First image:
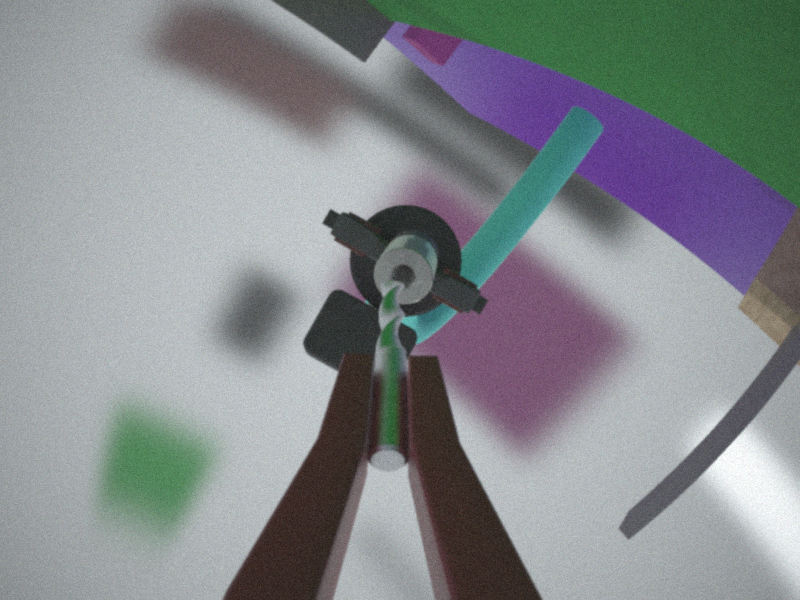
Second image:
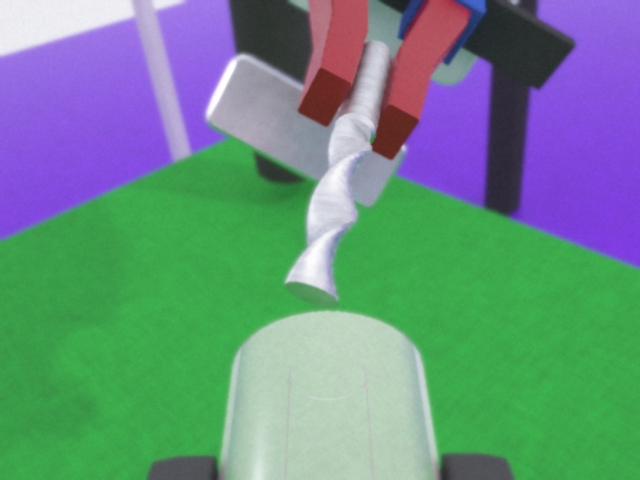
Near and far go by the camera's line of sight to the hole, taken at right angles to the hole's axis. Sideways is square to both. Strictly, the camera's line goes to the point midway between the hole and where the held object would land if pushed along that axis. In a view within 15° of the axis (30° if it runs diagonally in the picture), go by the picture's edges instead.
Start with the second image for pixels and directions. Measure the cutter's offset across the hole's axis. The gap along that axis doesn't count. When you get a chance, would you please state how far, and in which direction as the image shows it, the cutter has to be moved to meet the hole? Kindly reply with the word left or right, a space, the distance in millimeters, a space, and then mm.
right 2 mm
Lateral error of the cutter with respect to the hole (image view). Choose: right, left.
Left
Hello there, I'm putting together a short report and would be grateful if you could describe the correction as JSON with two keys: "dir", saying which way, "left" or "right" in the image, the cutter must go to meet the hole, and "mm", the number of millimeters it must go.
{"dir": "right", "mm": 2}
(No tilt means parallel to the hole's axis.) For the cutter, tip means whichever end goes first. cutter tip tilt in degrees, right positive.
-10.3
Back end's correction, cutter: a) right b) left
b
